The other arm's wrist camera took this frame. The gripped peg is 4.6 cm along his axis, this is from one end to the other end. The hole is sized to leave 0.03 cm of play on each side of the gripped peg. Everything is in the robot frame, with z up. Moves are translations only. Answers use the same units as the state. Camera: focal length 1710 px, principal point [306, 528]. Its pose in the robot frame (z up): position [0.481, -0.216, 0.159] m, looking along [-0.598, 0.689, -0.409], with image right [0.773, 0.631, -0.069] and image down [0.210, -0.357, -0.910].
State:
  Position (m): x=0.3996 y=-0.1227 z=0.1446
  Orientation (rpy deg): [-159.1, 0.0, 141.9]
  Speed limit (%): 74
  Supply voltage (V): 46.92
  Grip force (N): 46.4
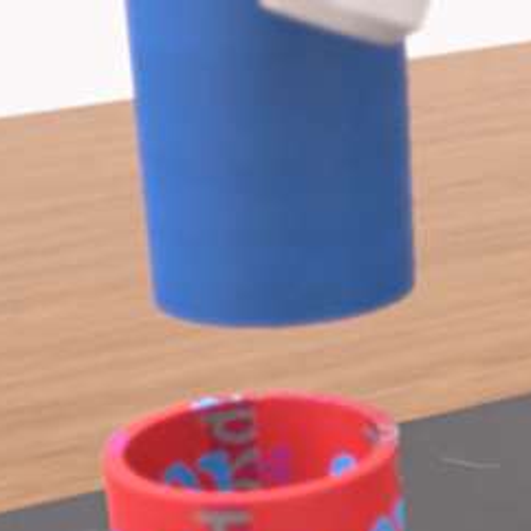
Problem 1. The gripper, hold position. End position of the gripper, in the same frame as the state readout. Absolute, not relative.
x=0.3996 y=-0.1227 z=0.1446
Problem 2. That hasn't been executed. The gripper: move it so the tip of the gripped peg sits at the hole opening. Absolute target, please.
x=0.3969 y=-0.1249 z=0.1325
